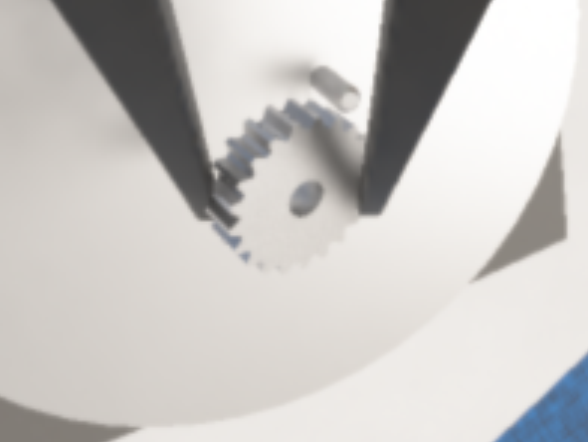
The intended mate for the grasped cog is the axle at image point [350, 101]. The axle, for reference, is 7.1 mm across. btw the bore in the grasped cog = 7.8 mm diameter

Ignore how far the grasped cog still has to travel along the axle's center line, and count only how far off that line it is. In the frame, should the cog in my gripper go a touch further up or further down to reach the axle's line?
up
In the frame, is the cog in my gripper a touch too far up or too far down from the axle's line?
down
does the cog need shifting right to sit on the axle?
yes
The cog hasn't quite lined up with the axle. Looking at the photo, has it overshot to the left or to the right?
It has overshot to the left.
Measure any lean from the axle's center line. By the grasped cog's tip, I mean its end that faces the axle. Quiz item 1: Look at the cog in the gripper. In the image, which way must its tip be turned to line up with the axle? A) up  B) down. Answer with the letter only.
B
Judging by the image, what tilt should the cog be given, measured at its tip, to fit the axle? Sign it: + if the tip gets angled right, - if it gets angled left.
14°
